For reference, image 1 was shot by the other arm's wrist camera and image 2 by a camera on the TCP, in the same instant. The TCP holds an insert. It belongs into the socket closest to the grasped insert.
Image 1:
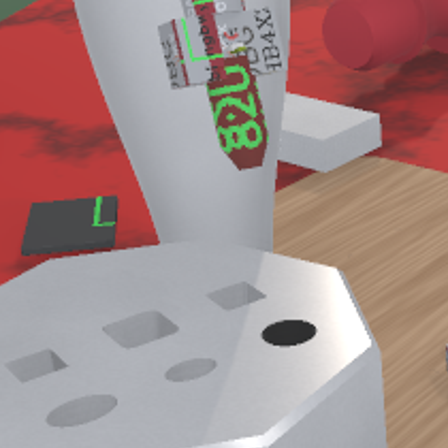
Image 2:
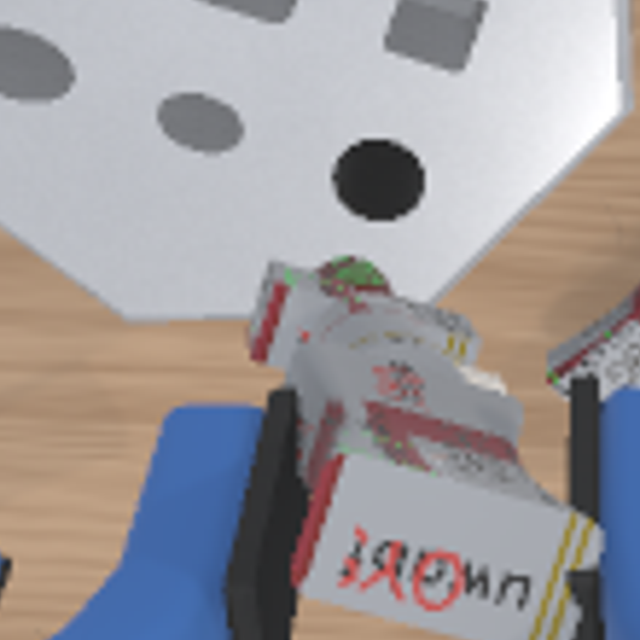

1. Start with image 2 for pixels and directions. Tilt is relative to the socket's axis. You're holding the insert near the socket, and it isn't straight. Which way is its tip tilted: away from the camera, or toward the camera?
away
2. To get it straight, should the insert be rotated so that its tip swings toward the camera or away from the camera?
Toward the camera
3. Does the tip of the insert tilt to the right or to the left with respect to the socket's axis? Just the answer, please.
left
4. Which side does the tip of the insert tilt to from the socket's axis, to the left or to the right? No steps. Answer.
left
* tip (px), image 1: (250, 168)
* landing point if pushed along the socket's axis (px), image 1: (269, 328)
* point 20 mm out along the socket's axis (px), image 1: (277, 224)
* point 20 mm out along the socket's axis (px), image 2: (360, 279)
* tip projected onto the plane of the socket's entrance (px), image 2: (373, 145)
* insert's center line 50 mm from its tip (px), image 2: (400, 436)
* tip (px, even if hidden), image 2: (343, 292)
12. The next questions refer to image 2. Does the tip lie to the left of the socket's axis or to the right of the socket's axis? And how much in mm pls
left, 1 mm
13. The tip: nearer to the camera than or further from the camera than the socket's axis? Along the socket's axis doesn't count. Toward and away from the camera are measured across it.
nearer
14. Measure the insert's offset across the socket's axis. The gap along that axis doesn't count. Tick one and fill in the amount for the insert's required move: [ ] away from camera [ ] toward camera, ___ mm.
Away from camera, 4 mm
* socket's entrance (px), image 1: (289, 332)
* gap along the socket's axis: 29 mm
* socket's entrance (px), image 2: (379, 180)
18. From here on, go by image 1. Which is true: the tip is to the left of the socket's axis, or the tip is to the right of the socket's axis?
left
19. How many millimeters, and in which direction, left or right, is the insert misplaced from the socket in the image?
3 mm, left
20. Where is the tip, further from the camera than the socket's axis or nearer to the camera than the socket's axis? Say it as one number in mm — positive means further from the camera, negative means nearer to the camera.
2
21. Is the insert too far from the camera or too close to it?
Too far from the camera, by 2 mm.
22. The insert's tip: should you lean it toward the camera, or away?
away
